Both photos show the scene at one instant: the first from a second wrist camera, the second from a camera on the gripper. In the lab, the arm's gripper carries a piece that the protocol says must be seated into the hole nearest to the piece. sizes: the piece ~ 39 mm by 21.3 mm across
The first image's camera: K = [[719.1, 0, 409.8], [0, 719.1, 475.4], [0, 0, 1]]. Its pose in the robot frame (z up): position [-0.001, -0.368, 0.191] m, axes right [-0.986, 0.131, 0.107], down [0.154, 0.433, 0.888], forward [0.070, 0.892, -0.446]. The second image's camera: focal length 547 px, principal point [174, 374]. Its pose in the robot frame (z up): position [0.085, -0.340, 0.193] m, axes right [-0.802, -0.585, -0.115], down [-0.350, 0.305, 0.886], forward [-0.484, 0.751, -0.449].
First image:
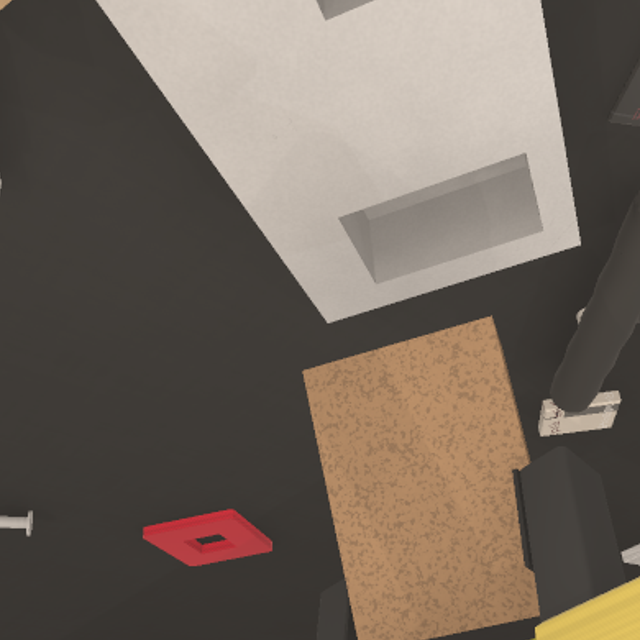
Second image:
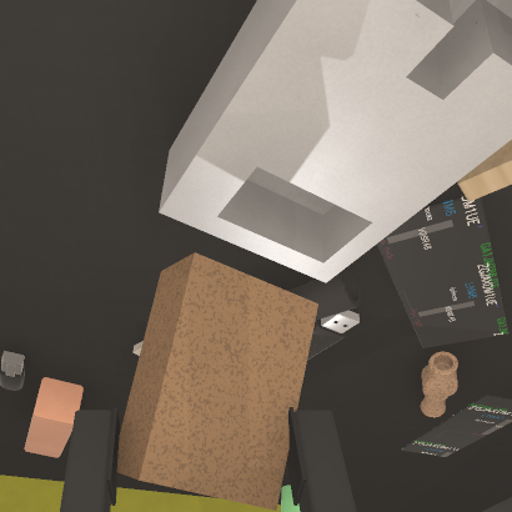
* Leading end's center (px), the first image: [406, 358]
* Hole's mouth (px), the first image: [444, 224]
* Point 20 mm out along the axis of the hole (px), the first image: [456, 296]
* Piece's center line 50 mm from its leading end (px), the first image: [460, 593]
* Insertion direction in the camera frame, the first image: [-0.11, -0.89, 0.45]
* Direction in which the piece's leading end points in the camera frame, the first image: [-0.22, -0.97, 0.15]
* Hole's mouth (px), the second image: [293, 219]
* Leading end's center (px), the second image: [238, 287]
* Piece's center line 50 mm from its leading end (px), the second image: [197, 465]
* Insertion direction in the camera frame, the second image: [0.12, -0.89, 0.45]
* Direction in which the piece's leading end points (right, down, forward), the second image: [0.23, -0.96, 0.15]
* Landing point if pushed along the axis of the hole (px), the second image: [244, 214]
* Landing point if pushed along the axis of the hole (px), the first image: [394, 261]

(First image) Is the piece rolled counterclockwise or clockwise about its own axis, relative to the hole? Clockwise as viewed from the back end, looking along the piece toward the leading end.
Clockwise

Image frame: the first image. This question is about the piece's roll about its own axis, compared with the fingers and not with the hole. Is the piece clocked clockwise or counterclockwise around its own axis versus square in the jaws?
Clockwise

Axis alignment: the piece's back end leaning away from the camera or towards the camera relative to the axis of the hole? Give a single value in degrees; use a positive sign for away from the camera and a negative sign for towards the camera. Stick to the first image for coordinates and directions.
18

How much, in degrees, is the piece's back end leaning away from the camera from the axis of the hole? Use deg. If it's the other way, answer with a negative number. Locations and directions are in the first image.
18

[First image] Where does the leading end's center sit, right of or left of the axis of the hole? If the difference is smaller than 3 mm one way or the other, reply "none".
Left

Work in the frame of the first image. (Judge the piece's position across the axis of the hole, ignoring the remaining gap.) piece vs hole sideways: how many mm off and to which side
12.1 mm, left

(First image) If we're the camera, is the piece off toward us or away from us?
away from us

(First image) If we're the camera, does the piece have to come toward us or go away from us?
toward us

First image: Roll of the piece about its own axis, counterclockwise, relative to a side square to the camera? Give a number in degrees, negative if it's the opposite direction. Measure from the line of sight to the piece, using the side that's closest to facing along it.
9

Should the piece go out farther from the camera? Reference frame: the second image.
Yes
